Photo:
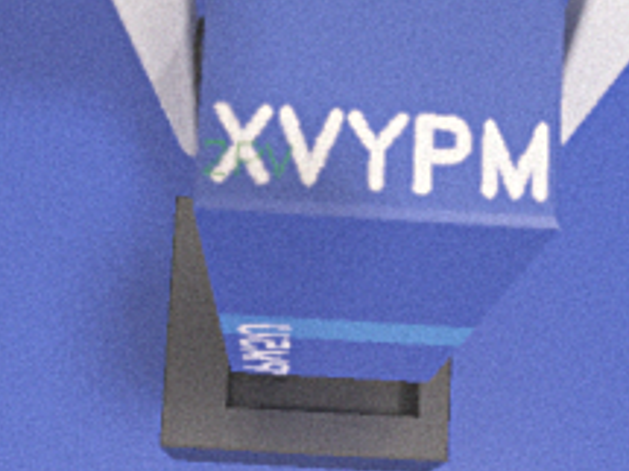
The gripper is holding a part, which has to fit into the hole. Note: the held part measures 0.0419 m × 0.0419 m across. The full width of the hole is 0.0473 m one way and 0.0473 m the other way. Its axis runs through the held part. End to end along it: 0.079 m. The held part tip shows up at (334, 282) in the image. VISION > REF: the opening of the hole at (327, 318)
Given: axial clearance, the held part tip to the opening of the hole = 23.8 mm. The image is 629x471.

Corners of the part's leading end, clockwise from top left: (247, 188), (429, 199), (422, 378), (236, 368)
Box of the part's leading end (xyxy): [236, 188, 429, 378]
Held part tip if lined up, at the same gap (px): (334, 284)
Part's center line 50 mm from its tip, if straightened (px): (358, 167)
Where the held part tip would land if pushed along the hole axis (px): (327, 316)
